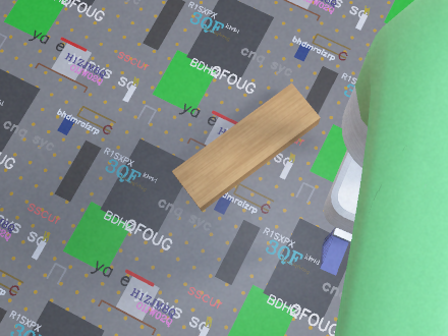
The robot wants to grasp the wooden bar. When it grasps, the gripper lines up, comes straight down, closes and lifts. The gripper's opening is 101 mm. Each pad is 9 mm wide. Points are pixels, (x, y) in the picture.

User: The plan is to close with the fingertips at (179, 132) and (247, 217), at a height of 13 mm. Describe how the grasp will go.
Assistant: It's held firmly, and lifts cleanly.
